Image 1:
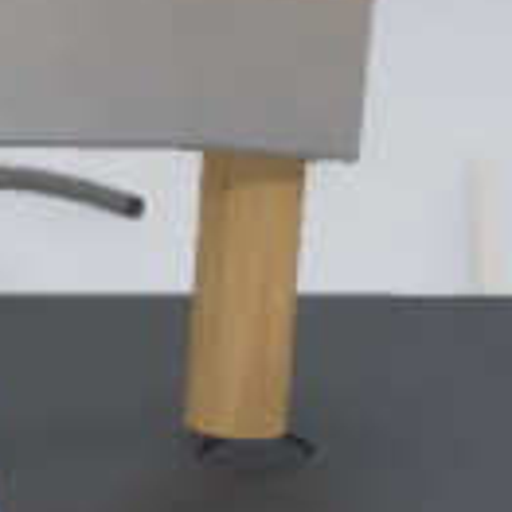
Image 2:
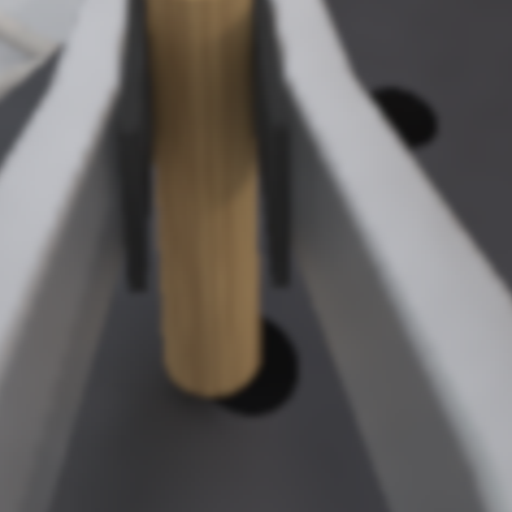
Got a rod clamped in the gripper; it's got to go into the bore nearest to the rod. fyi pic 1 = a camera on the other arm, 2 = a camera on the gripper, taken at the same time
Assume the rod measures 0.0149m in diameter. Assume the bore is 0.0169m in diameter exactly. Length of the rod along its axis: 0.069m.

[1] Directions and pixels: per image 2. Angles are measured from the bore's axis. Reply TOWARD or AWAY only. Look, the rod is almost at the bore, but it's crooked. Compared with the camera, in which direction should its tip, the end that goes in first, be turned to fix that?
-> AWAY
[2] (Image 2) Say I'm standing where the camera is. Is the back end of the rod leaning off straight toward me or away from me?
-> Away
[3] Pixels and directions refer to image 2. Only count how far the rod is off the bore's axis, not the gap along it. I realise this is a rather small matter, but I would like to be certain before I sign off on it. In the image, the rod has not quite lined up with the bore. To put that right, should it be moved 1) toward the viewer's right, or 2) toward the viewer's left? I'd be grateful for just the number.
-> 1
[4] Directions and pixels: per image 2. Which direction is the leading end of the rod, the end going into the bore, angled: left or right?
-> right
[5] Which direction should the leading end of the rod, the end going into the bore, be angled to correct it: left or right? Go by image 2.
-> left
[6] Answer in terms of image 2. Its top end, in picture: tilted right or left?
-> left
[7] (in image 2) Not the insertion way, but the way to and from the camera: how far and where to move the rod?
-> 1.3 mm farther from the camera
